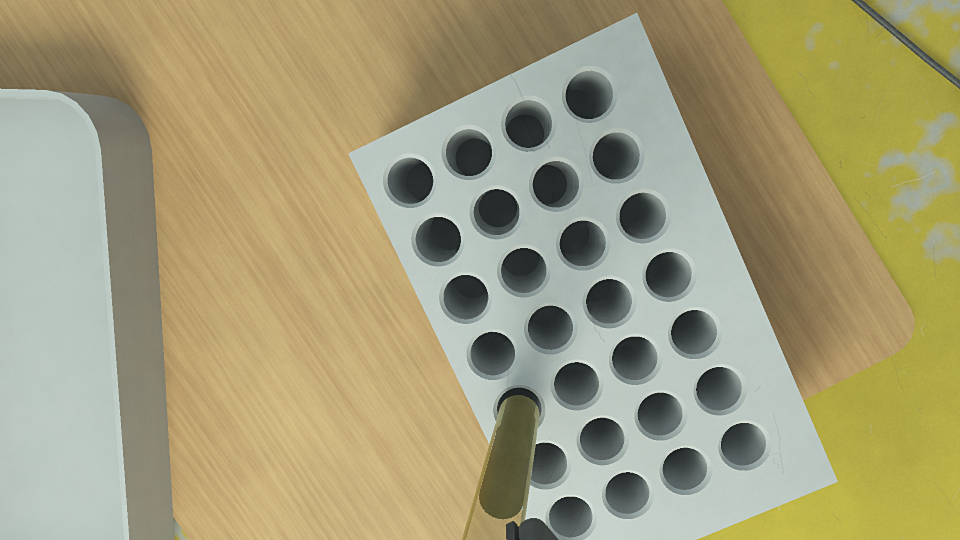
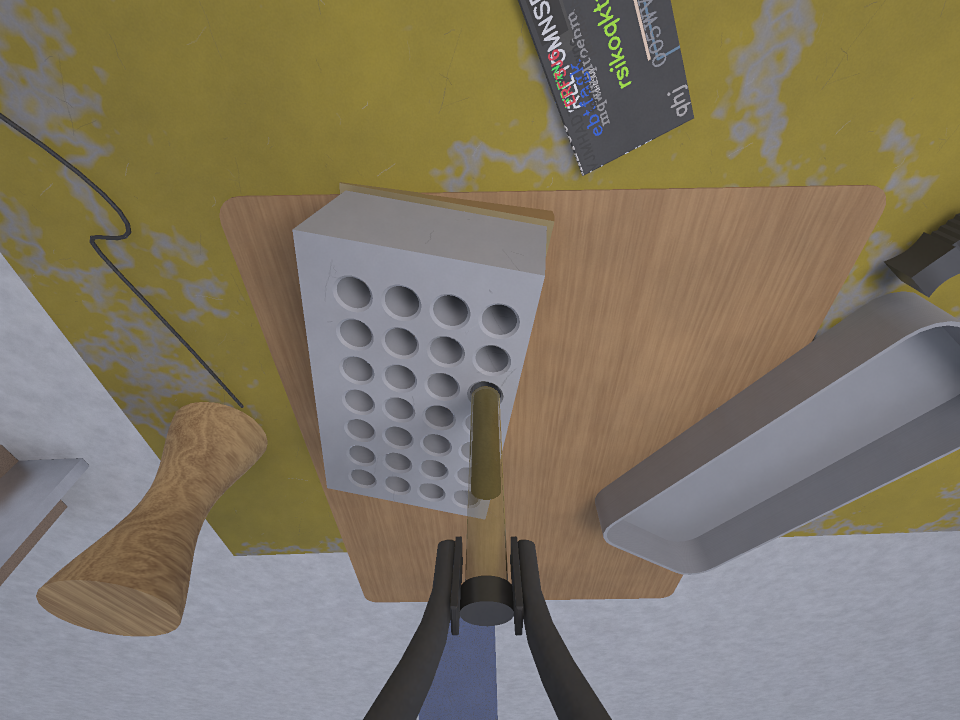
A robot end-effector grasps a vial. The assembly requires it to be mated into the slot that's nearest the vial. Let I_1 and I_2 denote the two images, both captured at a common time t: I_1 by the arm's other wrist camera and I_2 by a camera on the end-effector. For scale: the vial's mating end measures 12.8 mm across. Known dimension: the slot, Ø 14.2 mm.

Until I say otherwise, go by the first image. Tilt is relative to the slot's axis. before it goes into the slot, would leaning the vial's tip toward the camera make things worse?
yes
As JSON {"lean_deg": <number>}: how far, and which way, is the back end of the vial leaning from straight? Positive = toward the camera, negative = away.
{"lean_deg": -4}
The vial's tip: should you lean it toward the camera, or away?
away
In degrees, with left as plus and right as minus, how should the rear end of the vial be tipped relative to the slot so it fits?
-6°
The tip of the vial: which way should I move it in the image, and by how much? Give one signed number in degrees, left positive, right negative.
6°
